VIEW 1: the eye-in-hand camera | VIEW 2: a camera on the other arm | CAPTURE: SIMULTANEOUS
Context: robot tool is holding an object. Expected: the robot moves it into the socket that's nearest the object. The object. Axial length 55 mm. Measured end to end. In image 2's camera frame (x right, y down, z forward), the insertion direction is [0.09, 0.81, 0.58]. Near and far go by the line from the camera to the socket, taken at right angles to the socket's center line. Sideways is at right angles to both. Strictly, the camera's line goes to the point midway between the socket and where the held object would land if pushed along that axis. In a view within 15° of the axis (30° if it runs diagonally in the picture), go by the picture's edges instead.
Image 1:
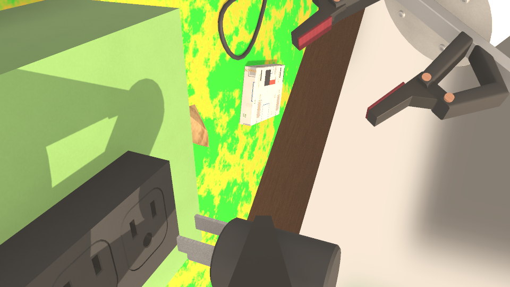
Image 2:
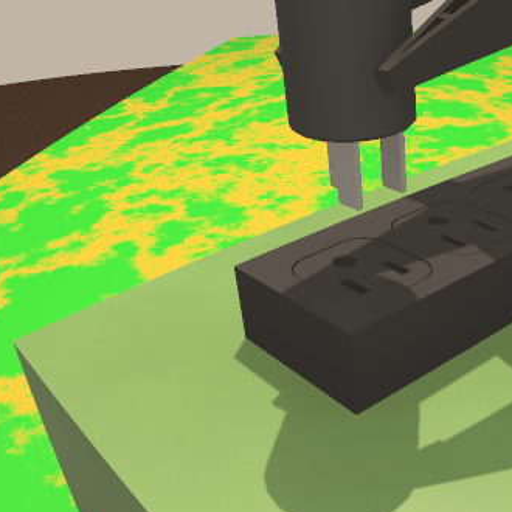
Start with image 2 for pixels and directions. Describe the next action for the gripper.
It's lined up and straight, so slide it straight in.
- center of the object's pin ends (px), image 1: (188, 241)
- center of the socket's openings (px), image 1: (146, 228)
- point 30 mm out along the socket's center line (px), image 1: (212, 250)
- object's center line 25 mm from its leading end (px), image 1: (248, 260)
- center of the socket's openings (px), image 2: (361, 268)
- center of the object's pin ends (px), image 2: (357, 191)
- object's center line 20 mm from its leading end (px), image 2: (351, 106)
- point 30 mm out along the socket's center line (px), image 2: (353, 147)
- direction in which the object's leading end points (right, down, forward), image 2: [0.09, 0.80, 0.59]
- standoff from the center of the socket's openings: 19.5 mm
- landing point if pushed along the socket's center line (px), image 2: (362, 268)
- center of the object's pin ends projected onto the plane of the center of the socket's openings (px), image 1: (145, 228)
